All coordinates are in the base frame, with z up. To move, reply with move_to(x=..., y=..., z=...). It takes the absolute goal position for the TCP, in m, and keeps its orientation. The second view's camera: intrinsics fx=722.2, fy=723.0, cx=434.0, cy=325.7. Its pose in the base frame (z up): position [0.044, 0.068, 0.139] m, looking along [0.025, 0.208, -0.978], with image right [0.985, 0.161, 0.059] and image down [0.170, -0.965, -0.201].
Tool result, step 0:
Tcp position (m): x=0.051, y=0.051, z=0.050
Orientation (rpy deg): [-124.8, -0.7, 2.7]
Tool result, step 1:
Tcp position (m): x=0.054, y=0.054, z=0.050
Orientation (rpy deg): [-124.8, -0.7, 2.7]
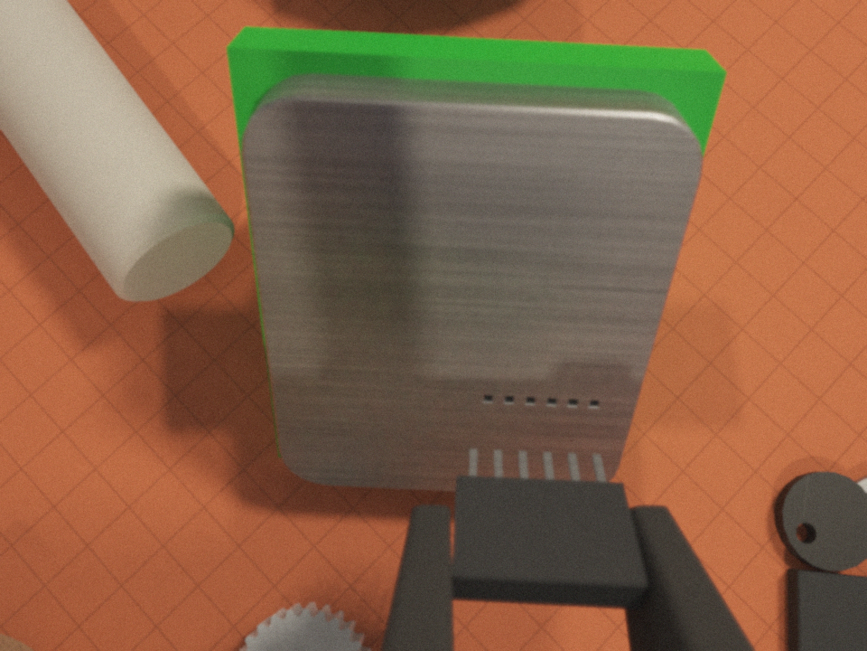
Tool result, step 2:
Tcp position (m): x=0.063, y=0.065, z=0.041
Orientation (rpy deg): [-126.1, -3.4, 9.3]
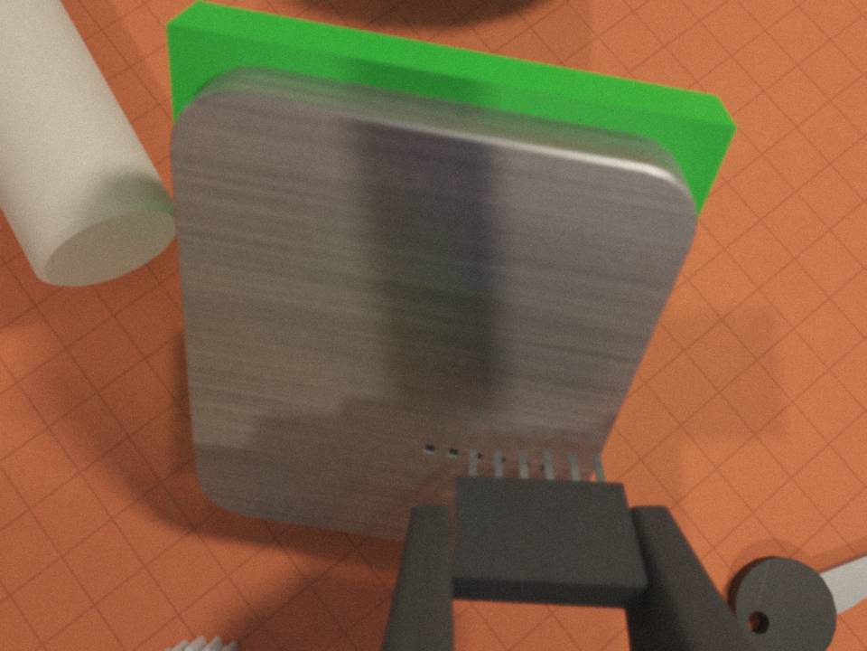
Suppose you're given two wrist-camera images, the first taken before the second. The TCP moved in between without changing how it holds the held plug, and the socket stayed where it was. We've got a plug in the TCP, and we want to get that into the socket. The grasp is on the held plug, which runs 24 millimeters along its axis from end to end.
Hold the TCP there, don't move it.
move_to(x=0.063, y=0.065, z=0.041)
